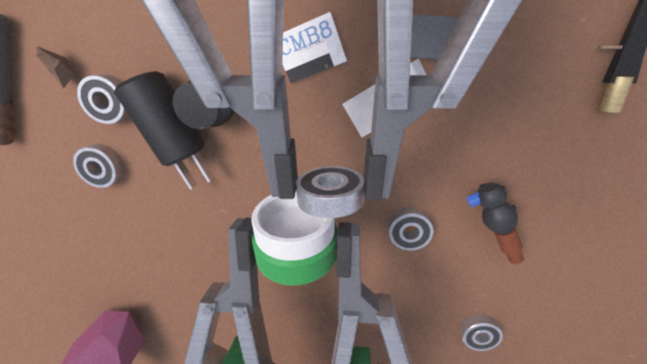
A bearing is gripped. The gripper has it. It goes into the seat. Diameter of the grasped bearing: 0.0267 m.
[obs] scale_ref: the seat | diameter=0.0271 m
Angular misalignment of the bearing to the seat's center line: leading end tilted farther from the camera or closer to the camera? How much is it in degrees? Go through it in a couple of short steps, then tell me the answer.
If it were straight, the bearing would be seen about 52° from end-on
It's seen about 59° from end-on
Its rear end leans 59 - 52 = 7° farther from the camera, so its leading end points closer to the camera
Final answer: Closer, 7 degrees
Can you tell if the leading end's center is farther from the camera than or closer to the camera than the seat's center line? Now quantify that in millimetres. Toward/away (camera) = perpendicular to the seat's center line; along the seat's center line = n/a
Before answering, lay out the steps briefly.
Leading end at (330, 198), seat at (293, 212)
Gap along the axis ≈ 5.7 mm
Pushed straight in, it lands at (331, 209)
Its miss has a component of 0.7 px farther from the camera
Scale that way ≈ 1.6 px/mm
Offset = 0.7 / 1.6 = 0.4 mm
Final answer: Farther, 0.4 mm
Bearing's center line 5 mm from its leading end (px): (330, 187)
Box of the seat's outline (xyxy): [259, 192, 326, 236]
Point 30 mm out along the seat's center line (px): (286, 147)
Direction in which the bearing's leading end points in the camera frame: [0.05, 0.89, 0.46]
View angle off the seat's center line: 50 degrees
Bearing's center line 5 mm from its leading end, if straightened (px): (330, 188)
